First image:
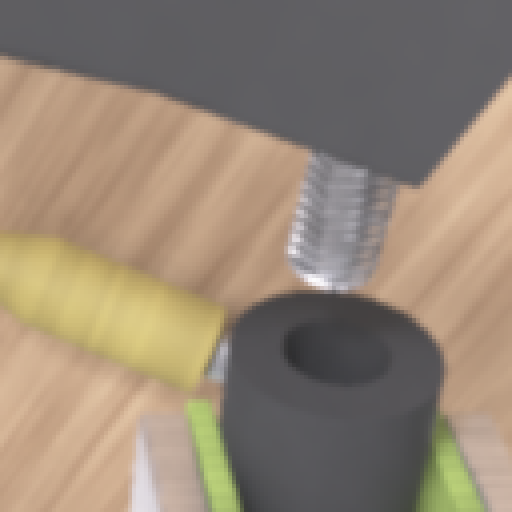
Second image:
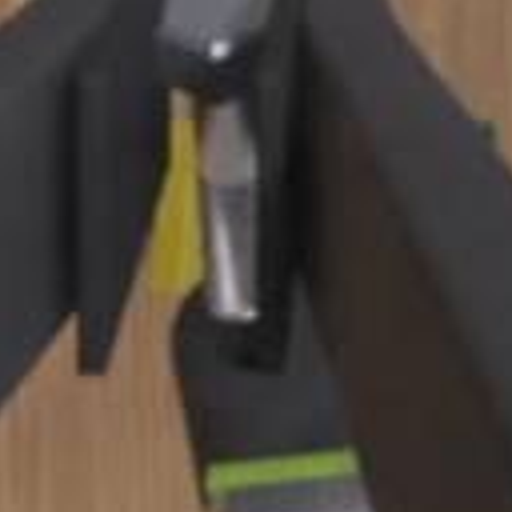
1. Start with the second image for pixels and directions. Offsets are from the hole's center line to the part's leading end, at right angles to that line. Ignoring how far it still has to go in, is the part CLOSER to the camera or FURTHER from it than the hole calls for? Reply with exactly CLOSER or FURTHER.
CLOSER
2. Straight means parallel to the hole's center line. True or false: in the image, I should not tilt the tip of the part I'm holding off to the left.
True
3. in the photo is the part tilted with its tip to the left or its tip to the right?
left
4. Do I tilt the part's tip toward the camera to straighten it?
No.
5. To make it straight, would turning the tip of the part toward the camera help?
No
